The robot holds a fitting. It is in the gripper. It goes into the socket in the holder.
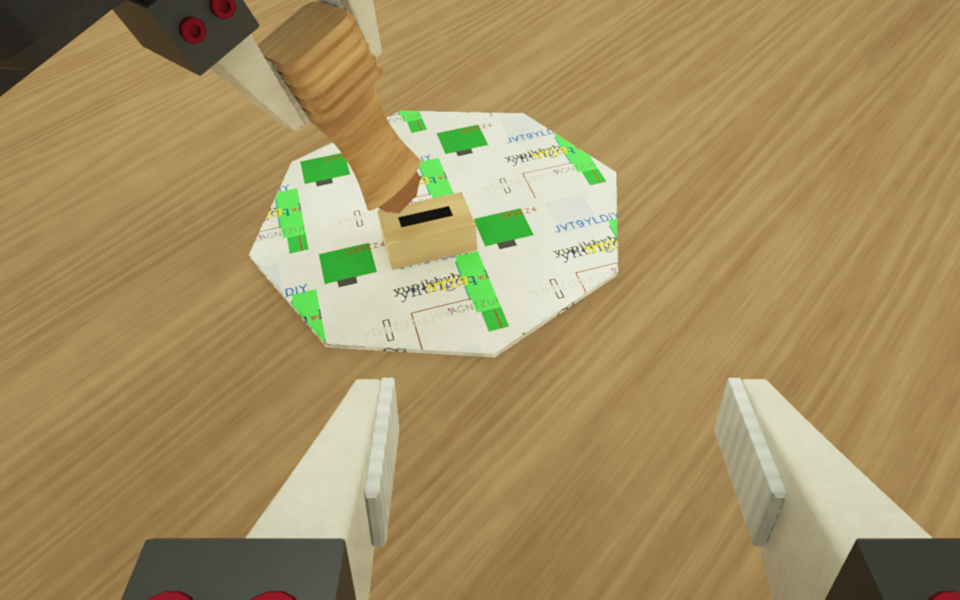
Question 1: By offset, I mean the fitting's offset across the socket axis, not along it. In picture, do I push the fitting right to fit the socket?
Yes
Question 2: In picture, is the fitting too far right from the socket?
No
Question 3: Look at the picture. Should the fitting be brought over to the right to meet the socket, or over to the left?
right
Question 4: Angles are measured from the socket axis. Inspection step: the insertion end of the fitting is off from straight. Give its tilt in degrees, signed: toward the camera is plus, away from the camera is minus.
-2°
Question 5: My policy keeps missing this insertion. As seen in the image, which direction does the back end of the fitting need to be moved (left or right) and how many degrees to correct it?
Right, 17 degrees
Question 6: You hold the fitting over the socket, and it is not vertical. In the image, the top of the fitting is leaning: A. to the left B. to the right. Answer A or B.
A
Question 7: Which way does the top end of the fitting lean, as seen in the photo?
Left
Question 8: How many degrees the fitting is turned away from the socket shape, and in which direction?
28° counterclockwise
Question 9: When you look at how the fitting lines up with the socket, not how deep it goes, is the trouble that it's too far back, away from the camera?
Yes
